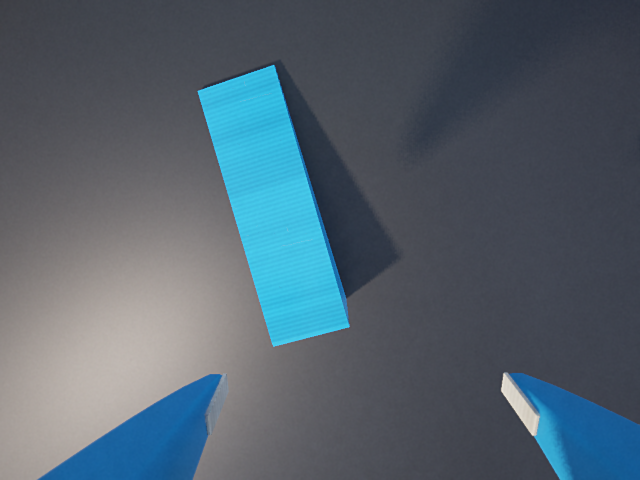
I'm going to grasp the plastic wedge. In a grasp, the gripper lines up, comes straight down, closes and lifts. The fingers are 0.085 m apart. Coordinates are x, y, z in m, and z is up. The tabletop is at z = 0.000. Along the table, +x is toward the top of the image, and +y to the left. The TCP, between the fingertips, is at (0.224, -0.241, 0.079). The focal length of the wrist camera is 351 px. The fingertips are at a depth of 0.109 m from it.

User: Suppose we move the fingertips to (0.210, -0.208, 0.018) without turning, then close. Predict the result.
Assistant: A finger catches its edge, and pushes it aside.
